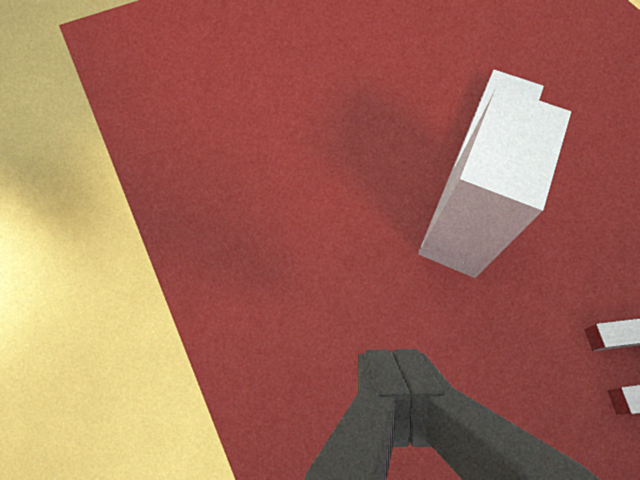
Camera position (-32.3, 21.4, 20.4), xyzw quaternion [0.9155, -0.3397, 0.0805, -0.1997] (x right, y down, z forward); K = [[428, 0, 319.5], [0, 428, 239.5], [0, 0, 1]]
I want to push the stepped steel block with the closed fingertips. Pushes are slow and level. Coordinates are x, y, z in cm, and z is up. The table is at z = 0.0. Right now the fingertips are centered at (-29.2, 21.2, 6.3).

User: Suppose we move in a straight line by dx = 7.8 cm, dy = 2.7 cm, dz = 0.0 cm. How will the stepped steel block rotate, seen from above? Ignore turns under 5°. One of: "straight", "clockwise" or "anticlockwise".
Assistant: straight

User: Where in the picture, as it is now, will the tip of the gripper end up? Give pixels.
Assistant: (485, 180)

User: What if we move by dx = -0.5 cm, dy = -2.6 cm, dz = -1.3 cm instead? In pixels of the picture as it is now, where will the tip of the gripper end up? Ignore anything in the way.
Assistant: (430, 450)

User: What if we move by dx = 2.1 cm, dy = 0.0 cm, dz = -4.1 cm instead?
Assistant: (410, 351)
